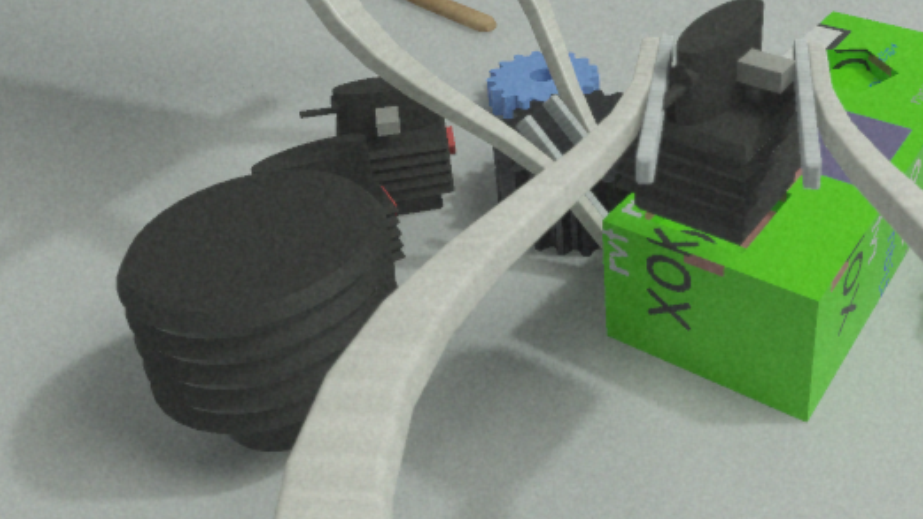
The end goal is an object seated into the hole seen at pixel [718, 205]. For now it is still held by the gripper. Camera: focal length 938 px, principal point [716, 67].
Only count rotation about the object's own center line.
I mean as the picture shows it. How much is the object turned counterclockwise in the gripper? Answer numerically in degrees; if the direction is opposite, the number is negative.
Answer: -26.9
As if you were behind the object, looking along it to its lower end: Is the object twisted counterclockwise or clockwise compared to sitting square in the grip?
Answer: clockwise
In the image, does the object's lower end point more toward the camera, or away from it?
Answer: away
